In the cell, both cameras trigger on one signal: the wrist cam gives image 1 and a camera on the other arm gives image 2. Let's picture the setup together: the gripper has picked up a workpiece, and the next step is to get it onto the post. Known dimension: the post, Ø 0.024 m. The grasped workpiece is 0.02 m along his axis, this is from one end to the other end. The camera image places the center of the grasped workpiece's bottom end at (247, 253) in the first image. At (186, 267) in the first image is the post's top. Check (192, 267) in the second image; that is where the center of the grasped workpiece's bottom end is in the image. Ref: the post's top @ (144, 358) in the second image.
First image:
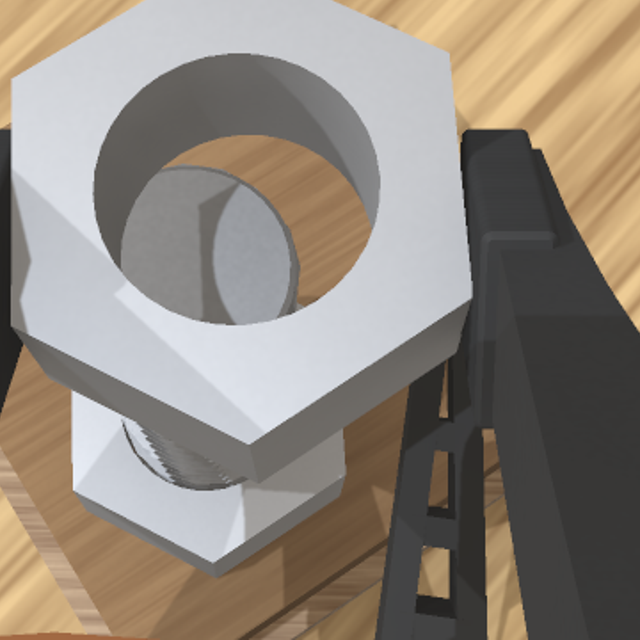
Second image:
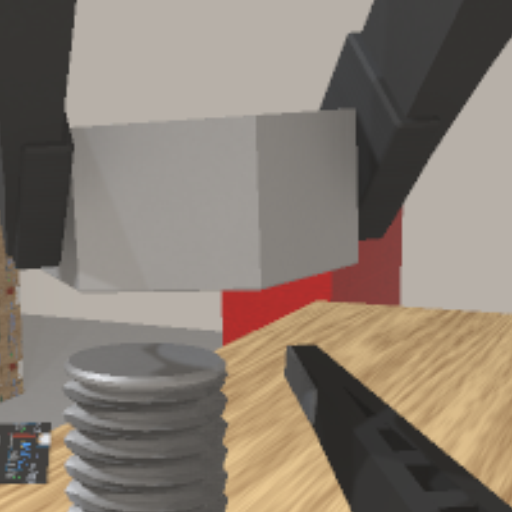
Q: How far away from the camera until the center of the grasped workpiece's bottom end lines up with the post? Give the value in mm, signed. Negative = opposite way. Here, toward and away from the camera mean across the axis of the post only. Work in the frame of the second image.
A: +0.4
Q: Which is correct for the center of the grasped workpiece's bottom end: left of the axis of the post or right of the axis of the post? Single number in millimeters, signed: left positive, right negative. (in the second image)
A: -6.9
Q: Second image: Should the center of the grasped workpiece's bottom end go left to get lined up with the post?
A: Yes
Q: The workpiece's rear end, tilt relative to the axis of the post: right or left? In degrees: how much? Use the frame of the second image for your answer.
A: 2 degrees left
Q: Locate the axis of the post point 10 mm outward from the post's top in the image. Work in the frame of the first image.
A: (182, 239)
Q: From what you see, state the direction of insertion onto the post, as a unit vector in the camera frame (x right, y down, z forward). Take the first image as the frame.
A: [-0.03, 0.36, 0.93]
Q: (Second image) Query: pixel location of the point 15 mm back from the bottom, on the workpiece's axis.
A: (187, 159)
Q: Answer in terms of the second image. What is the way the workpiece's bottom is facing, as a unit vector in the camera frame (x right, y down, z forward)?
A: [0.07, 0.98, 0.16]
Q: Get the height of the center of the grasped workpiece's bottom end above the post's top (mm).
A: 13.1
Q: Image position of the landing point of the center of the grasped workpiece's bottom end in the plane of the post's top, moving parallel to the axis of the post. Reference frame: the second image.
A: (193, 359)
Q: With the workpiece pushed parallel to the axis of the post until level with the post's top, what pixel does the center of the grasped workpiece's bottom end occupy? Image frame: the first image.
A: (248, 289)
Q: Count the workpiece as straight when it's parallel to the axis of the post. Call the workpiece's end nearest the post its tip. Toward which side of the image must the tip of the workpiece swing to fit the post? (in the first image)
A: Left
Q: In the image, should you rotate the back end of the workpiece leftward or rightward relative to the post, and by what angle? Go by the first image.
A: Rightward, 2°
